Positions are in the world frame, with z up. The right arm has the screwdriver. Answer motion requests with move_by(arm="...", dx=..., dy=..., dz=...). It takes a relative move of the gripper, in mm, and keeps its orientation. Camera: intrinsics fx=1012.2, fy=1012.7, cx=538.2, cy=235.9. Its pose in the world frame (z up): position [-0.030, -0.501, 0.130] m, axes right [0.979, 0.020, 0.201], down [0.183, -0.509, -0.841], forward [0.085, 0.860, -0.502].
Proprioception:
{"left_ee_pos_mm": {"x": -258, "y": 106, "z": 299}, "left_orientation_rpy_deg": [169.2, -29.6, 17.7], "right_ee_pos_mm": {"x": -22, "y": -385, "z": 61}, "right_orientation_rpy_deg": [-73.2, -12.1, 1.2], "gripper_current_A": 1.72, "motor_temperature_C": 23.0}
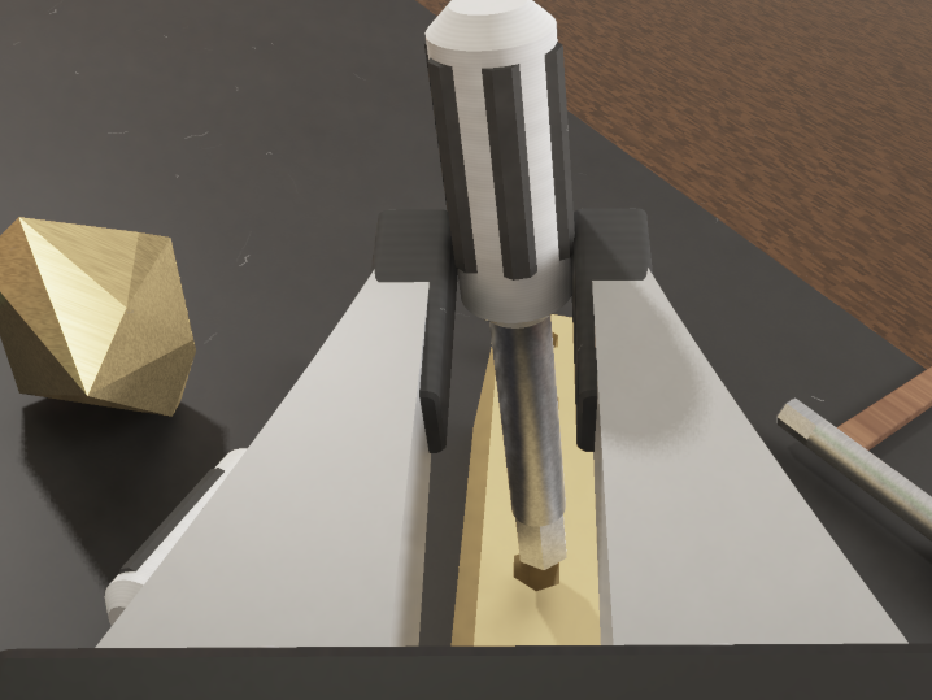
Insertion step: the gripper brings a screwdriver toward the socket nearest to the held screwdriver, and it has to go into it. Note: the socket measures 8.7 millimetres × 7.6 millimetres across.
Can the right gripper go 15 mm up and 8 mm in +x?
move_by(arm="right", dx=8, dy=0, dz=15)

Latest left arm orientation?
[169.2, -29.6, 17.7]

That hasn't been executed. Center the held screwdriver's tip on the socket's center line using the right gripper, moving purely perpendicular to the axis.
move_by(arm="right", dx=0, dy=1, dz=0)
